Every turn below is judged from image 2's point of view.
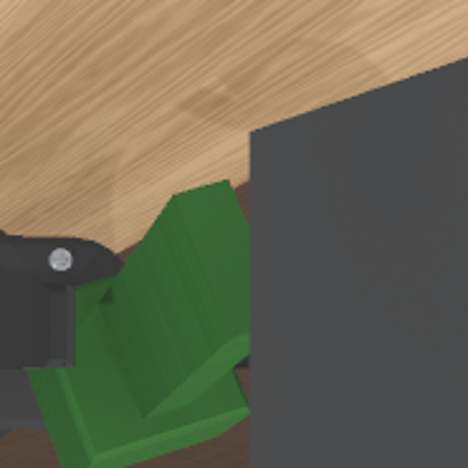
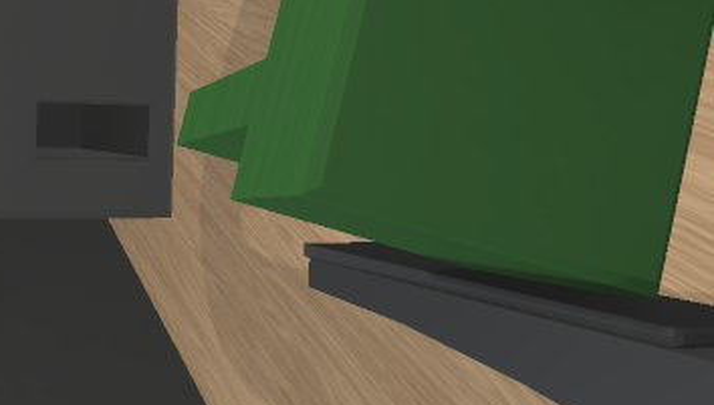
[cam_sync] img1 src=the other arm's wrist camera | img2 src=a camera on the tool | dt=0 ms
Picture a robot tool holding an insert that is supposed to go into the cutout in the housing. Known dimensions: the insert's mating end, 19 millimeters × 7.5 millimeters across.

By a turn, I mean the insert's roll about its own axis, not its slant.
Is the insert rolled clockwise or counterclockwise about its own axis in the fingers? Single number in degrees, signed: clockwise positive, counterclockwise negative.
+15
